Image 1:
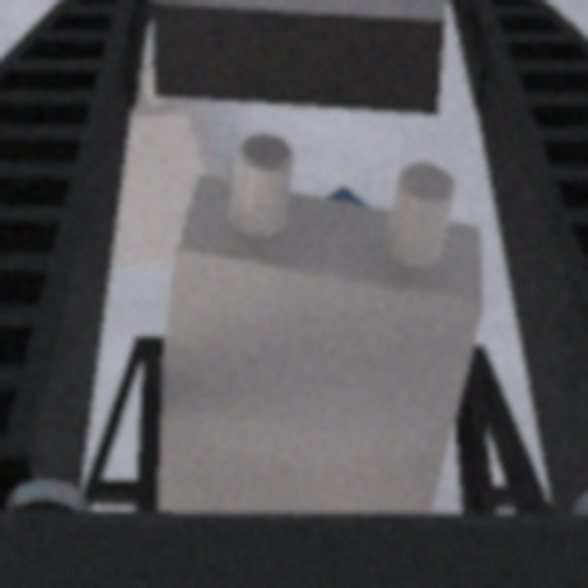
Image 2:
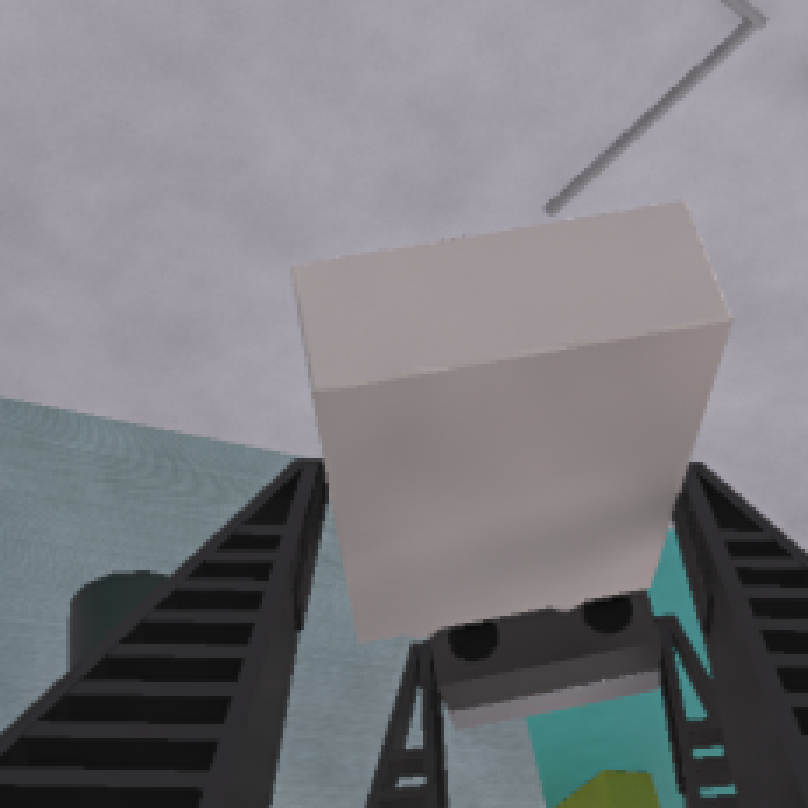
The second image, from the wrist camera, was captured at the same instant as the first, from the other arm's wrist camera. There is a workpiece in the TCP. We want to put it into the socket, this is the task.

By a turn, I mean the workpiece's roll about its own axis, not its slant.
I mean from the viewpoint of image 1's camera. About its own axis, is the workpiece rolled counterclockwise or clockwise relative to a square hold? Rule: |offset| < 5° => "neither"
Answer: clockwise
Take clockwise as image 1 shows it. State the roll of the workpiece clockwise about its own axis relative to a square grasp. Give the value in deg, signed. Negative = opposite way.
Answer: 12
